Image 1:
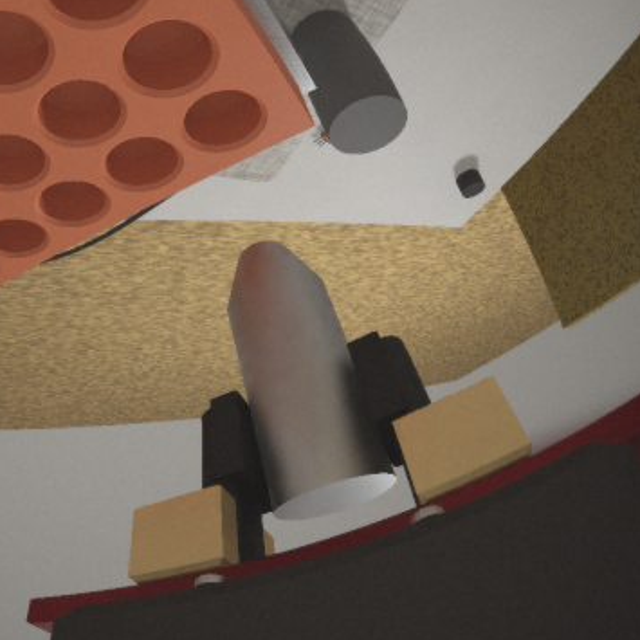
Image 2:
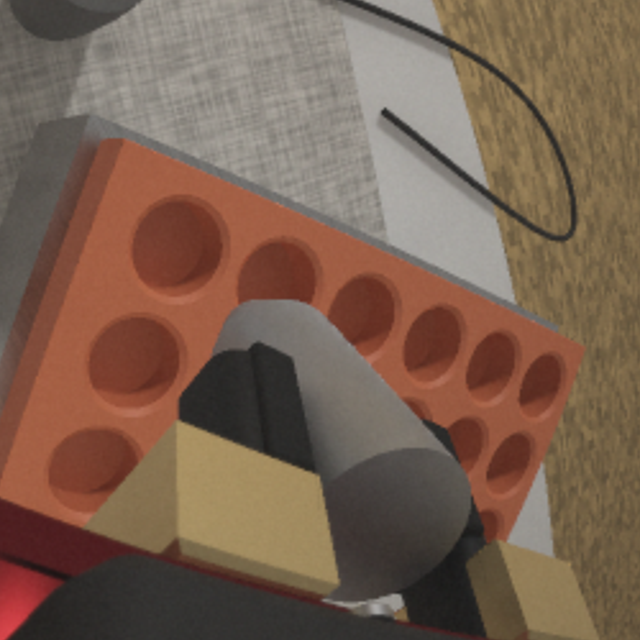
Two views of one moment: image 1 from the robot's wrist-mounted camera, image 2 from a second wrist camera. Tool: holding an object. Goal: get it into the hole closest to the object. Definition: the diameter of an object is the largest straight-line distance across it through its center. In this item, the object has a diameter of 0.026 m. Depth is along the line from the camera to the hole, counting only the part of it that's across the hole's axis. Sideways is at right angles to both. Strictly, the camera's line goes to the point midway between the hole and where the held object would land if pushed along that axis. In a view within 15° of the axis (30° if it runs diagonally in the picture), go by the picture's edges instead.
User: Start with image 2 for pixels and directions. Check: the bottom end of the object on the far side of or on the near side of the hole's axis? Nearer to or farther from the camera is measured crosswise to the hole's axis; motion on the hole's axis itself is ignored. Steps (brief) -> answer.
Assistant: Image 2: leading end at [254, 330], hole at [180, 250]
Image 1: leading end at [263, 259], hole at [223, 122]
Let g be the gap along the axis, d the offset away from image 2's camera, and s the offset downward in image 2
s ≈ 10.8 mm
In image 2 it looks 20.6 mm out along the axis: 0.39 g + 0.92 d - 0.06 s = 20.6
In image 1 it looks 38.5 mm out along the axis: 0.72 g + 0.18 d - 0.67 s = 38.5
Solving: g = 64.6 mm, d = -4.3 mm
Answer: near side
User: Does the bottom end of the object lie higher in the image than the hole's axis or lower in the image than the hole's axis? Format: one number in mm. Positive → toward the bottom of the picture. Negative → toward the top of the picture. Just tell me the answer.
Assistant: 10.8
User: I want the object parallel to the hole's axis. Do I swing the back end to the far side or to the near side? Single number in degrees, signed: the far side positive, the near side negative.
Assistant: 7
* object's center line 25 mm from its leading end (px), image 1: [286, 332]
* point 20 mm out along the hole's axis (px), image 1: [234, 164]
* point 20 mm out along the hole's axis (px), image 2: [207, 260]
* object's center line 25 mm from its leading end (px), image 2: [290, 384]
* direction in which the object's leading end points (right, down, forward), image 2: [-0.13, -0.30, 0.95]
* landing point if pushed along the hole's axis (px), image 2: [153, 278]
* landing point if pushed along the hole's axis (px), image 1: [221, 100]
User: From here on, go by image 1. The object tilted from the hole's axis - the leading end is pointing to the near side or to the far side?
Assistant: far side
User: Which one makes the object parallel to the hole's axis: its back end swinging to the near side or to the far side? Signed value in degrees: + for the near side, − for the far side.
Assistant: -14
